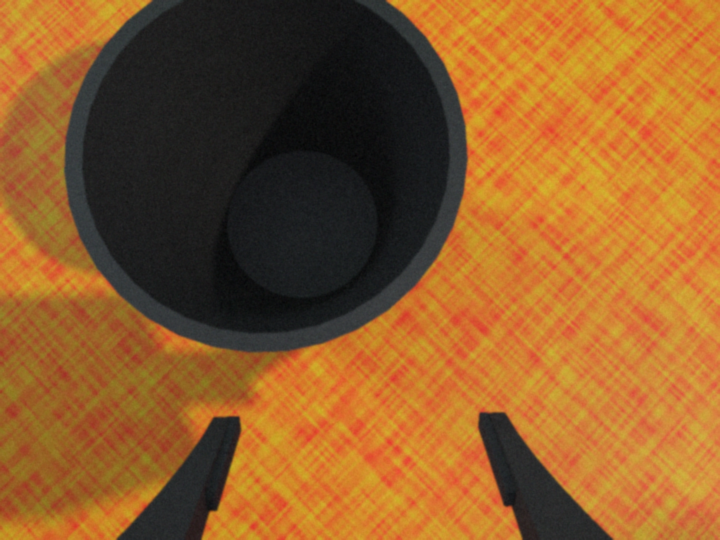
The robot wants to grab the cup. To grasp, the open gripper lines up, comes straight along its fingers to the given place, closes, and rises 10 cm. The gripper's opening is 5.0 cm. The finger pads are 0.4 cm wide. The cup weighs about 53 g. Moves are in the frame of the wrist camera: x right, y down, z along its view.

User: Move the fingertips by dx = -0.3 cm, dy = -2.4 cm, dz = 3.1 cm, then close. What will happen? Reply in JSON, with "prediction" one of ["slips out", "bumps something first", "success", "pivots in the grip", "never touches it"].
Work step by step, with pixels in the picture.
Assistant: Open fingertips: (257, 301) and (442, 298)
Their height above the table: 2.7 cm
Way in: a finger hits the cup at (245, 321).
Answer: {"prediction": "bumps something first"}

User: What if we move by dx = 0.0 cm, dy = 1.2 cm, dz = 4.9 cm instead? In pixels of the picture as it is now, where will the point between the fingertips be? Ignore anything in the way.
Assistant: (359, 412)
